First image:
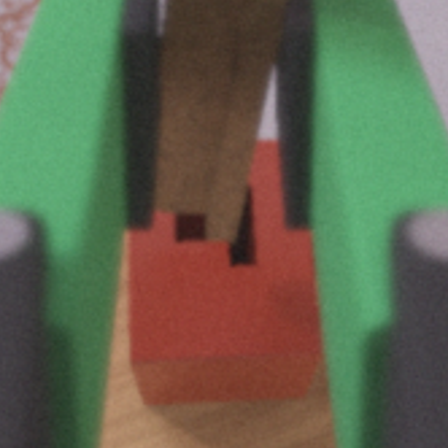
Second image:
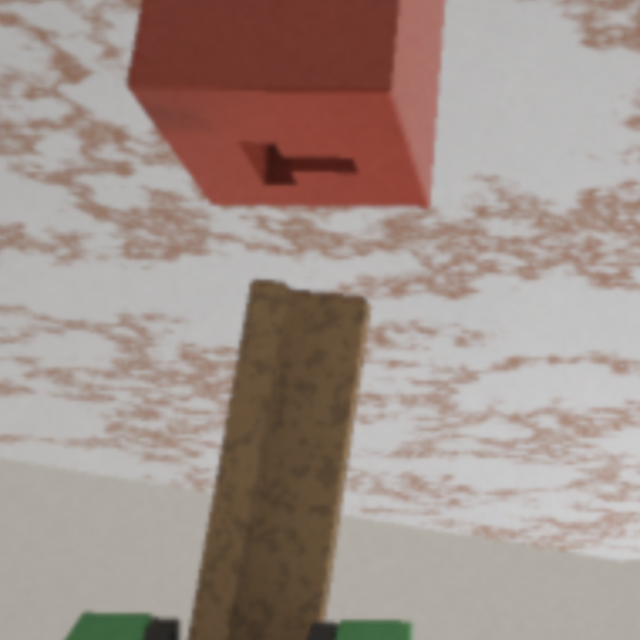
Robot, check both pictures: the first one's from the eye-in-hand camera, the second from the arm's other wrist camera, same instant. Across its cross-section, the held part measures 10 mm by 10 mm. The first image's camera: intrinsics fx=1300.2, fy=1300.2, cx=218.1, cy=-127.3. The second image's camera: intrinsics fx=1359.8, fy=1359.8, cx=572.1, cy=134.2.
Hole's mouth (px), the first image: (214, 226)
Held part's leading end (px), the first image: (191, 200)
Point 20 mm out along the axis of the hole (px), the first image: (214, 180)
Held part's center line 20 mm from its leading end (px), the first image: (202, 123)
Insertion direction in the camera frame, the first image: [0.00, 0.50, 0.87]
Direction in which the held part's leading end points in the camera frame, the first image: [-0.08, 0.60, 0.79]
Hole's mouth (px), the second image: (303, 164)
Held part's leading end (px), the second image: (316, 293)
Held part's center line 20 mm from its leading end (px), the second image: (280, 516)
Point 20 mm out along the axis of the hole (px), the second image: (279, 366)
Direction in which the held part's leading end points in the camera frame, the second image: [0.10, -0.95, 0.30]
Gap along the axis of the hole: 13.1 mm
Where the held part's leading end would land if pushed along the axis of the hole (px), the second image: (330, 163)
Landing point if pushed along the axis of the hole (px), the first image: (193, 229)
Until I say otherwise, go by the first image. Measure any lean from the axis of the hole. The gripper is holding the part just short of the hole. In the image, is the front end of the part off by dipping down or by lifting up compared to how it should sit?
down
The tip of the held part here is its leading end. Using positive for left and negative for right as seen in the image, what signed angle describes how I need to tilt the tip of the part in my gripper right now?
-4°
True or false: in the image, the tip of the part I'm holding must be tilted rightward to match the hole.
True
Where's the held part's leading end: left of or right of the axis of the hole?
Left
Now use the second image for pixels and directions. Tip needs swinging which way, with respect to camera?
Away from the camera.
